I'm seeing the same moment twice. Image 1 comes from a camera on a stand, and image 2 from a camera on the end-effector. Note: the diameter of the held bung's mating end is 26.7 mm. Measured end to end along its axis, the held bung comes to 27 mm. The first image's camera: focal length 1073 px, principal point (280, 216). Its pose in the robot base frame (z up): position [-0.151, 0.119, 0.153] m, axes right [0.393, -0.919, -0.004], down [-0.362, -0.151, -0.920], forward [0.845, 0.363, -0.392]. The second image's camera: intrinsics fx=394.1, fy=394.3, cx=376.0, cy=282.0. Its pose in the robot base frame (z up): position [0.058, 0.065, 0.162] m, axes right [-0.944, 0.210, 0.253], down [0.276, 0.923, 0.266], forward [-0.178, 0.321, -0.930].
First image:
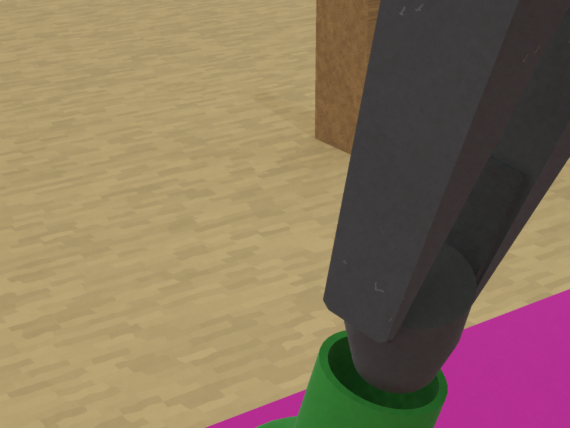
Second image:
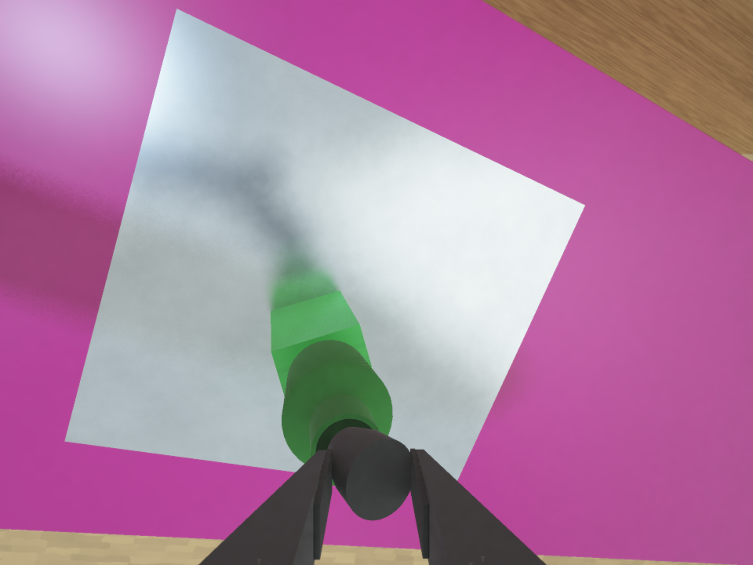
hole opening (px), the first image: (383, 370)
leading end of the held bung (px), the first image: (395, 358)
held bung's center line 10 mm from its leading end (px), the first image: (400, 330)
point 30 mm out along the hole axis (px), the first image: (422, 265)
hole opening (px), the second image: (347, 450)
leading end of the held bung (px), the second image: (348, 451)
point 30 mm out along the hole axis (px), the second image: (357, 486)
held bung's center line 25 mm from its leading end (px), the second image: (378, 476)
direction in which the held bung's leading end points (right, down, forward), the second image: [-0.49, 0.01, 0.87]
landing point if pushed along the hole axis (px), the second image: (347, 446)
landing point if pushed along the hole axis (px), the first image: (389, 374)

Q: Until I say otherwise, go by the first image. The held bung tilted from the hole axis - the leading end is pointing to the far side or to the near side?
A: far side
